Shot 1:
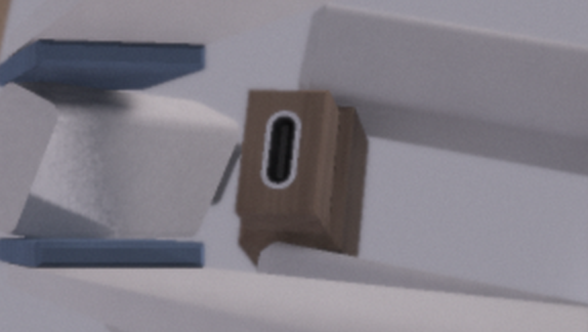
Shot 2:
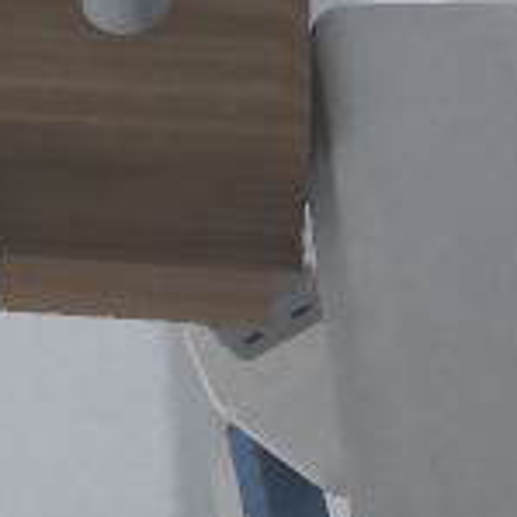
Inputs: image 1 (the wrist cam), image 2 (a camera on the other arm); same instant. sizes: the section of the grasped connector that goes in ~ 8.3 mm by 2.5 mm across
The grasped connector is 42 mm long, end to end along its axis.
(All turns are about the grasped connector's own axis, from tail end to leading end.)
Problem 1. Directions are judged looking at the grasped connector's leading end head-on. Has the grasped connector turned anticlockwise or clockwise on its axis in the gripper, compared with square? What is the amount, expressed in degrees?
25 deg anticlockwise
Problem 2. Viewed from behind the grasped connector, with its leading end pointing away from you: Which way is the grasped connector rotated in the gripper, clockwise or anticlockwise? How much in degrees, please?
25 deg clockwise
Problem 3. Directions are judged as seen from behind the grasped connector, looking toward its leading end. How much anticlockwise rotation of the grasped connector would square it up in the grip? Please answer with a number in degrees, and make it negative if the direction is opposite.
+25
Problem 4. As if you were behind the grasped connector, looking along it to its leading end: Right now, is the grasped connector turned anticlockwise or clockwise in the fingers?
Clockwise
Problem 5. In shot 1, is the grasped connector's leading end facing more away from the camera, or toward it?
Away
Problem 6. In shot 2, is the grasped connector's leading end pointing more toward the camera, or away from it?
Toward
